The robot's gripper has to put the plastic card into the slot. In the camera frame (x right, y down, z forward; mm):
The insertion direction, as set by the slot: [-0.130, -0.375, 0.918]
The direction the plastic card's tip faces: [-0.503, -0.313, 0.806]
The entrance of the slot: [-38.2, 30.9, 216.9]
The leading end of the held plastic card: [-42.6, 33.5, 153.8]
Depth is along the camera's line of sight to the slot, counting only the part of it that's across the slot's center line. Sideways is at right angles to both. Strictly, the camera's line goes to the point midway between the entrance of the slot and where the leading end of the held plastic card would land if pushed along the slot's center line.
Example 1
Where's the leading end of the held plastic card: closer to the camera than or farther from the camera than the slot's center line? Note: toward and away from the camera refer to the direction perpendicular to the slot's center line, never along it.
closer

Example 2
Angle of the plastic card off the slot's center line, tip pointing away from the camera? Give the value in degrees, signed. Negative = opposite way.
5.4

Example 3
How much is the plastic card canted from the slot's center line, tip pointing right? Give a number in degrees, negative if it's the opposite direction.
-22.1

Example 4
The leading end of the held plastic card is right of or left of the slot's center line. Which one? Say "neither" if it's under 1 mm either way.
left
